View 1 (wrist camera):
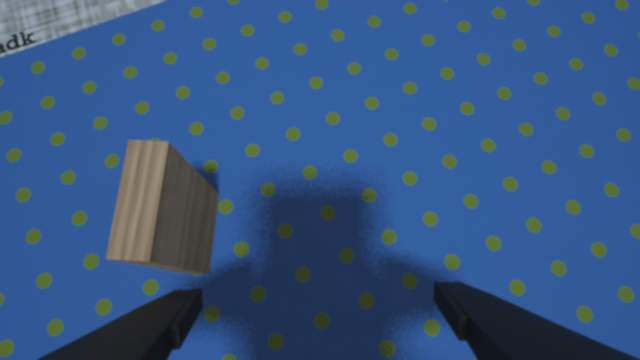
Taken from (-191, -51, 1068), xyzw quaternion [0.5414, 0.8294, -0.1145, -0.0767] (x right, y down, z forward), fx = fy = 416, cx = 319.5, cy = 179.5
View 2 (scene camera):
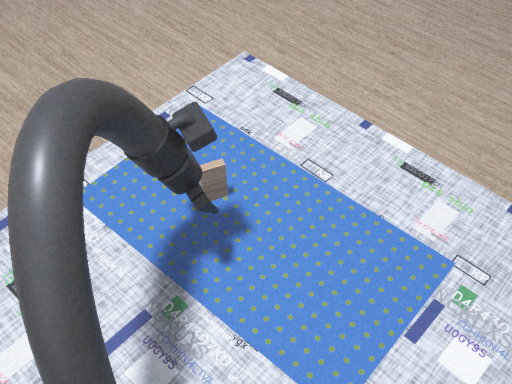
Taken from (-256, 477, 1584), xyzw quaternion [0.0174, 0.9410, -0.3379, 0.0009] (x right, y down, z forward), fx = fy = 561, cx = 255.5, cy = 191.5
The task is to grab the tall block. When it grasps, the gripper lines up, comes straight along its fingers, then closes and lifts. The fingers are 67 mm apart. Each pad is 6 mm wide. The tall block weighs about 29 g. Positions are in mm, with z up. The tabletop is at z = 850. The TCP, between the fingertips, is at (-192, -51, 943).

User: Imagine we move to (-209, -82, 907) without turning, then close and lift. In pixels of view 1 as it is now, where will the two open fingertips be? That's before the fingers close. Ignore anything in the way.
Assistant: (178, 223) and (350, 219)

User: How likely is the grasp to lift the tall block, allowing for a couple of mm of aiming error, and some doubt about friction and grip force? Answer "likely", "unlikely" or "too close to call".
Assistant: unlikely
